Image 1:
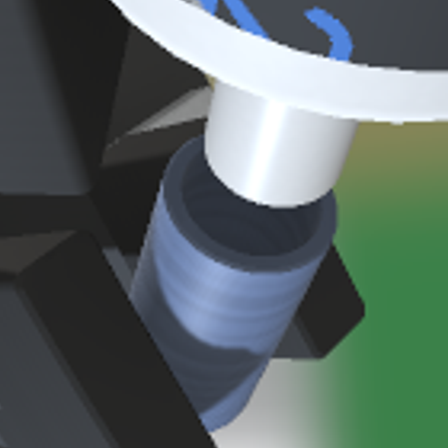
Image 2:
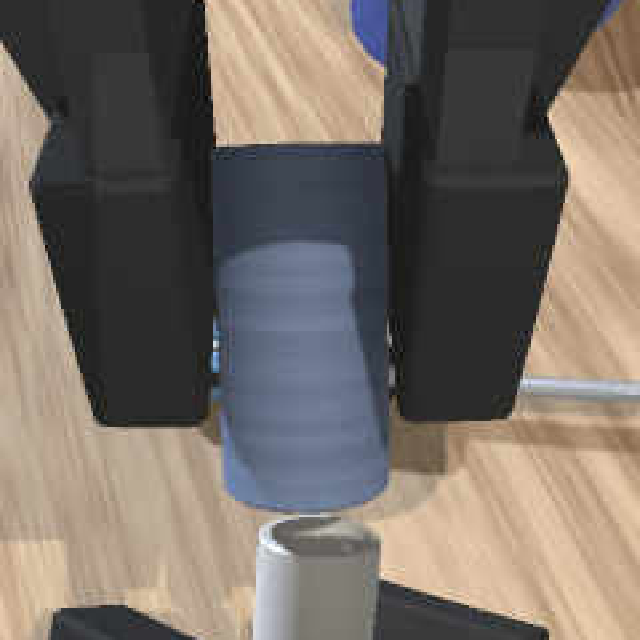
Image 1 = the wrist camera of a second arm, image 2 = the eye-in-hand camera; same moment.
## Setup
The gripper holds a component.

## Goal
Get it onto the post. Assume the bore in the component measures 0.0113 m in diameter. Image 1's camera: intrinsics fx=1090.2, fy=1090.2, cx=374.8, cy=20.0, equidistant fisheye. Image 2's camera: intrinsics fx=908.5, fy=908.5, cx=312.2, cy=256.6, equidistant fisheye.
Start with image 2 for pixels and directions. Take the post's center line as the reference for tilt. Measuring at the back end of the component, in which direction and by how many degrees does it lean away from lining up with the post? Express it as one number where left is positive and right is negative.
+5°
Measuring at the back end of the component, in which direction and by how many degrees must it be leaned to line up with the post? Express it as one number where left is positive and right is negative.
-5°
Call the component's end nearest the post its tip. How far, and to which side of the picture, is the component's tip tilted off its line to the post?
5° to the right
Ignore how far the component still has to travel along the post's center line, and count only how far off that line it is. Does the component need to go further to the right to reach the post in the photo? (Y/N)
Y
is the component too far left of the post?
yes
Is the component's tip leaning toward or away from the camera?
It's leaning away from the camera.
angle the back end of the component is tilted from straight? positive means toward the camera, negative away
+2°
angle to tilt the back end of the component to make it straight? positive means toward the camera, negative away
-2°
